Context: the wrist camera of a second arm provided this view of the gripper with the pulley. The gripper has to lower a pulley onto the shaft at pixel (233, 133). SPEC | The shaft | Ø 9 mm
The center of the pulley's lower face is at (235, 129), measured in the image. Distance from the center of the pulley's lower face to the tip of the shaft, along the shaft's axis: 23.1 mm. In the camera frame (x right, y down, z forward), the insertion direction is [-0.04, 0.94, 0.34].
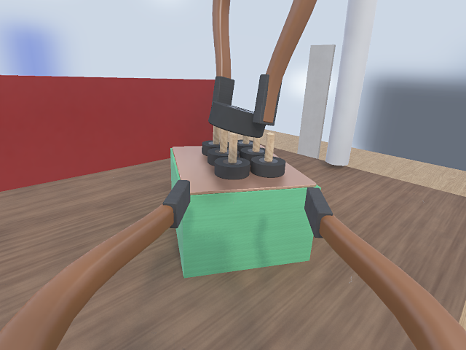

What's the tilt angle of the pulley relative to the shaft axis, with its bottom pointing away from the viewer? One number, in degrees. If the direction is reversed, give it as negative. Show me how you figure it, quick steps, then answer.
If it were straight, the pulley would be seen about 79° from end-on
It's seen about 83° from end-on
Its top leans 83 - 79 = 4° away from the viewer, so its bottom points toward the viewer
Final answer: -4

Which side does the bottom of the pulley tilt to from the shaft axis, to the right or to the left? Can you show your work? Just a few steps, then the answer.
Bottom at (235, 129)
10 mm back along its center line: (239, 114)
If it were straight, that would be at (235, 114)
The difference has a component of 3.4 px to the right
At about 1.5 px/mm, that's 3.4 / 1.5 = 2.3 mm
Its top leans asin(2.3 / 10) = 13° that way, so its bottom points to the left
Final answer: Left

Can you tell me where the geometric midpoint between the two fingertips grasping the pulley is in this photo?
(239, 120)

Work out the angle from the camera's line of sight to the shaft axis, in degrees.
79°

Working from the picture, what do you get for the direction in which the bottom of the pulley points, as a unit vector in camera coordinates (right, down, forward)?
[-0.27, 0.92, 0.27]

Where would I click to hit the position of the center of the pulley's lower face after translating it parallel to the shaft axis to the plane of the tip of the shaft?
(233, 162)
